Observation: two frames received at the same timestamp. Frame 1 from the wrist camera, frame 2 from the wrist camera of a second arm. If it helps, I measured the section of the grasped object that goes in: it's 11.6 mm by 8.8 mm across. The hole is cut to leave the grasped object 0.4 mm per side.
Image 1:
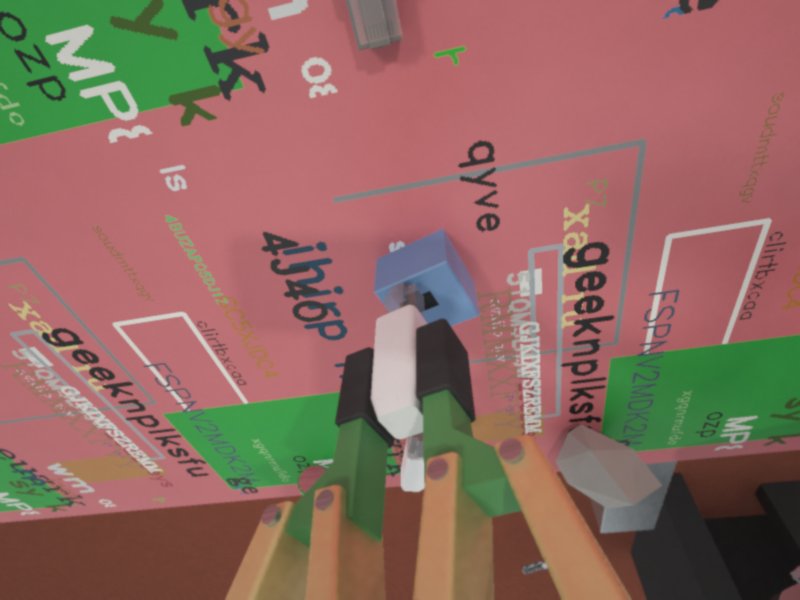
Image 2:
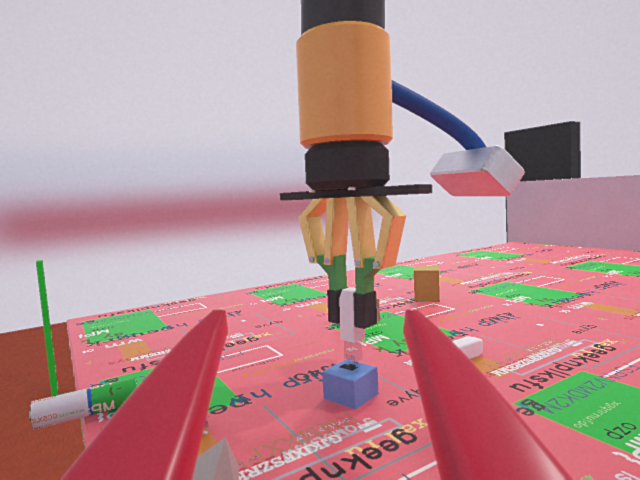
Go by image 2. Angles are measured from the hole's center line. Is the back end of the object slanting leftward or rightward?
It slants rightward.
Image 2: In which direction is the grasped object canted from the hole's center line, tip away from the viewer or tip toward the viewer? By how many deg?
0.2° toward
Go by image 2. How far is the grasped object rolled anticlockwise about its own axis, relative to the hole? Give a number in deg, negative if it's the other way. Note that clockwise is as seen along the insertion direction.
0.0
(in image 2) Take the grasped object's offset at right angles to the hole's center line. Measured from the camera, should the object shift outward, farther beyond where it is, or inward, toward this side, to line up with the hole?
Inward
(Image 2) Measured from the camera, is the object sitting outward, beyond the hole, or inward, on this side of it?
Outward
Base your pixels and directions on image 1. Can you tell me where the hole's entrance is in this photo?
(419, 304)
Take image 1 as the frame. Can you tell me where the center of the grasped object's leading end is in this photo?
(404, 296)
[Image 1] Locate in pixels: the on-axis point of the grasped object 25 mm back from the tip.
(404, 348)
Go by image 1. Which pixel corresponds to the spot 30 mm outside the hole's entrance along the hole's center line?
(420, 369)
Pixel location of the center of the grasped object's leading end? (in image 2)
(353, 359)
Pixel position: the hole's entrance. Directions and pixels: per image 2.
(348, 367)
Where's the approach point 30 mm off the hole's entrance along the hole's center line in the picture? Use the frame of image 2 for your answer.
(346, 326)
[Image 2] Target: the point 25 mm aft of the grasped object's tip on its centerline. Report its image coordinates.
(352, 325)
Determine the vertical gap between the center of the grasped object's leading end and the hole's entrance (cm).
0.3
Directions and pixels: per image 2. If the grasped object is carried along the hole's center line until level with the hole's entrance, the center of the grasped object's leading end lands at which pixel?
(353, 363)
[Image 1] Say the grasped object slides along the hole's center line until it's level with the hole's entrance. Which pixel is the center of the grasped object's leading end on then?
(404, 290)
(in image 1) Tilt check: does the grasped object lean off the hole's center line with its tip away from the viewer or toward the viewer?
Away
